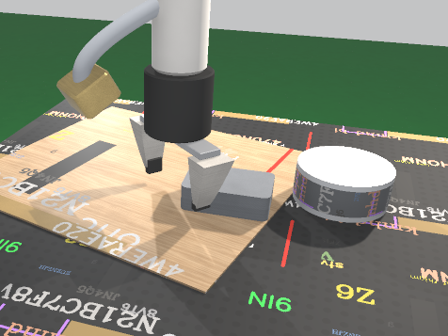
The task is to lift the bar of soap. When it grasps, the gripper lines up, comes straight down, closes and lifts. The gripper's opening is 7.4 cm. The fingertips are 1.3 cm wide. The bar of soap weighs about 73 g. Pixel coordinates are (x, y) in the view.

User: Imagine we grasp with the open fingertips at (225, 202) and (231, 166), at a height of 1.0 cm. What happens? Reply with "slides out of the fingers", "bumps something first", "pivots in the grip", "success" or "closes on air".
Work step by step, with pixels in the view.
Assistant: Way in: a finger hits the bar of soap at (234, 194).
Answer: bumps something first
